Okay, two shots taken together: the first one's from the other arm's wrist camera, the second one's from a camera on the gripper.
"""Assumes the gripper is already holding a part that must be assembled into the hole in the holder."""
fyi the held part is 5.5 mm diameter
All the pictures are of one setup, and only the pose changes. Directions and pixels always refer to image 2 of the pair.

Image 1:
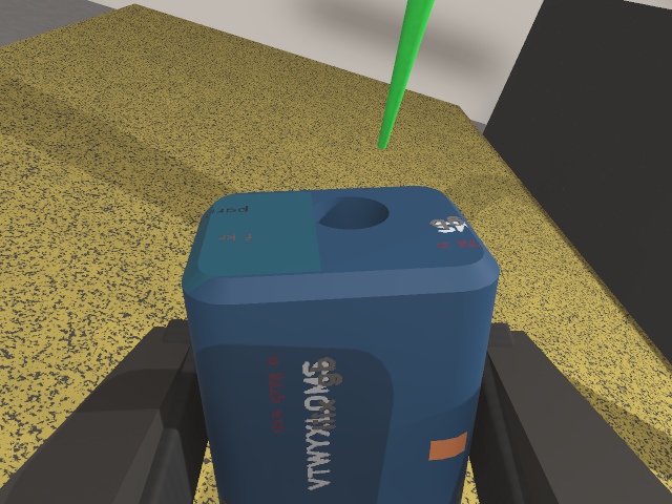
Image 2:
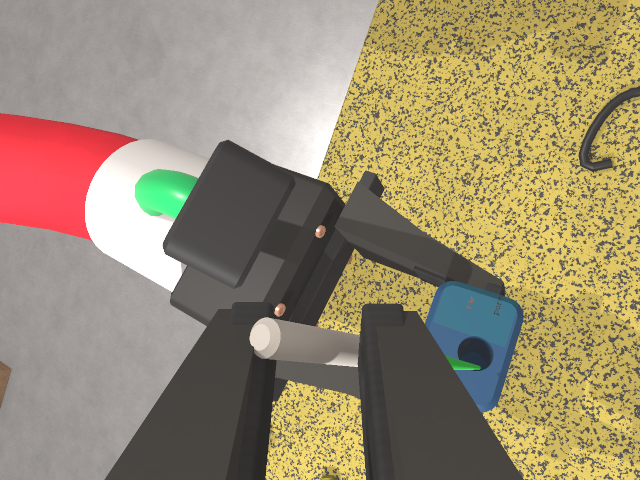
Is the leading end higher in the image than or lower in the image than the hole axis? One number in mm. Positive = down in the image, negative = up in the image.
4.8
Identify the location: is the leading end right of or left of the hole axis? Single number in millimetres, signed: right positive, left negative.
0.2
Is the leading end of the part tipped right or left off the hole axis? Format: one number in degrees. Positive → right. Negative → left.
19
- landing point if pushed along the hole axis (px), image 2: [477, 369]
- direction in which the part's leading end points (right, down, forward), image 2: [0.56, 0.24, 0.79]

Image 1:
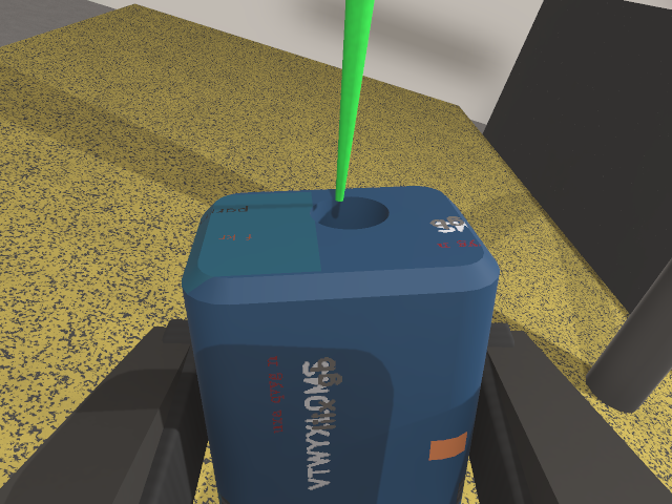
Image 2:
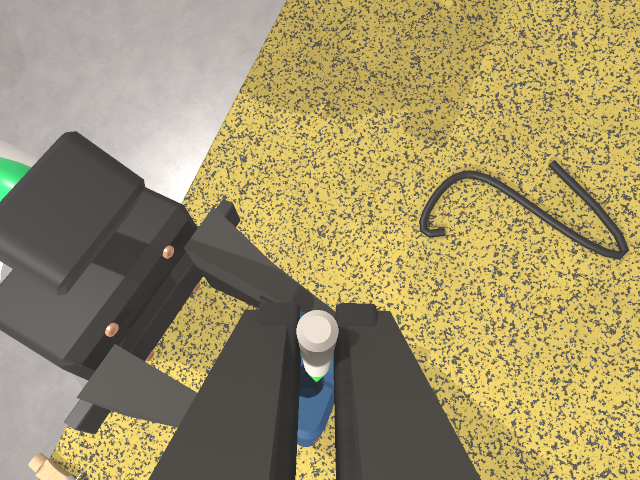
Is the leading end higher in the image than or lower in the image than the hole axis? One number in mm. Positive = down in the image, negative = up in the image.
0.0
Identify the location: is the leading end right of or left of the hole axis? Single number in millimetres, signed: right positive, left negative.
2.8
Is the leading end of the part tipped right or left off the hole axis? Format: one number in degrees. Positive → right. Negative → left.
2
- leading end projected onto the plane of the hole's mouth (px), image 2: [316, 380]
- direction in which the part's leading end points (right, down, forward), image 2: [-0.01, 0.33, 0.94]

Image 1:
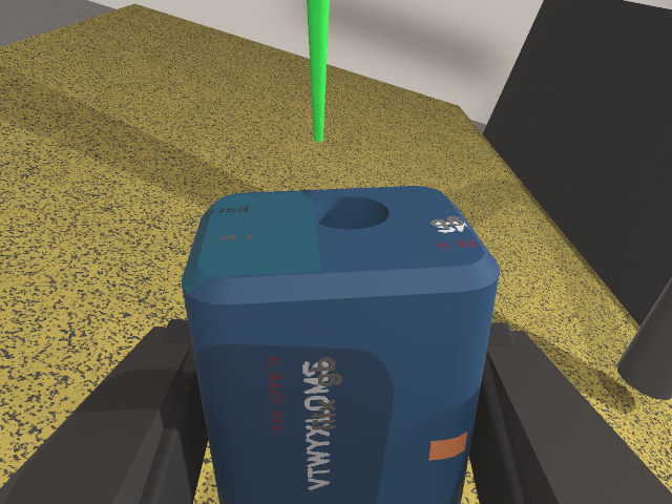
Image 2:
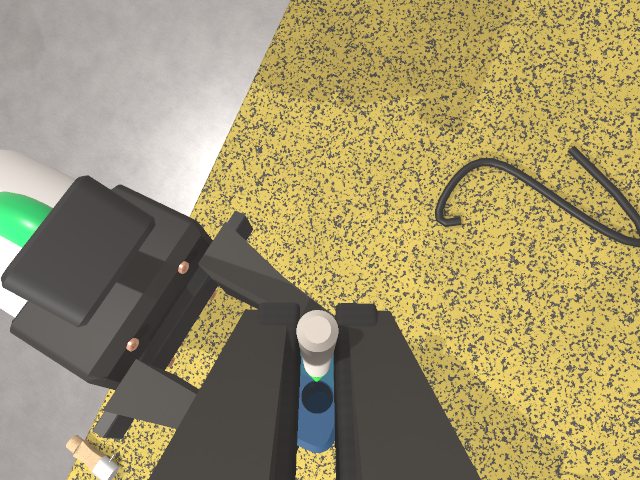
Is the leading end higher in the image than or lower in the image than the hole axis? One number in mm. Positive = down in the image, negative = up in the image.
-4.3
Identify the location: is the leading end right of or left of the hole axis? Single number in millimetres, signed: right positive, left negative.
0.0
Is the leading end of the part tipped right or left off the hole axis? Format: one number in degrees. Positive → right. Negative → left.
-1
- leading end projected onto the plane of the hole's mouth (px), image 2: [317, 383]
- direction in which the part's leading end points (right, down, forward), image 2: [-0.01, 0.33, 0.94]
